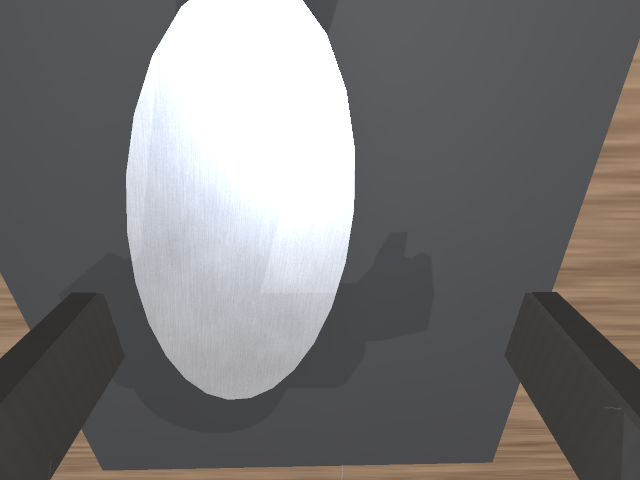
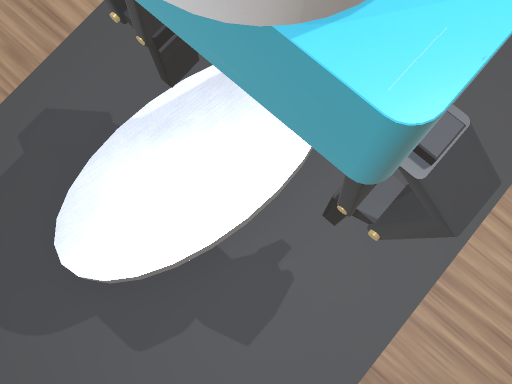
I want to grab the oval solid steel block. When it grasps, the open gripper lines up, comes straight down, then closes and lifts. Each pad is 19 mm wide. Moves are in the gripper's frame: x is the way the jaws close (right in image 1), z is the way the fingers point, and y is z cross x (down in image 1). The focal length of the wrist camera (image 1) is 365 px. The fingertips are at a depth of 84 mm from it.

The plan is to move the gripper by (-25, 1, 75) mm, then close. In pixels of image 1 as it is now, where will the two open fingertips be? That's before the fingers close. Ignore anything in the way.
(143, 203) and (366, 203)

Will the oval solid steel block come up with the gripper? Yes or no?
No
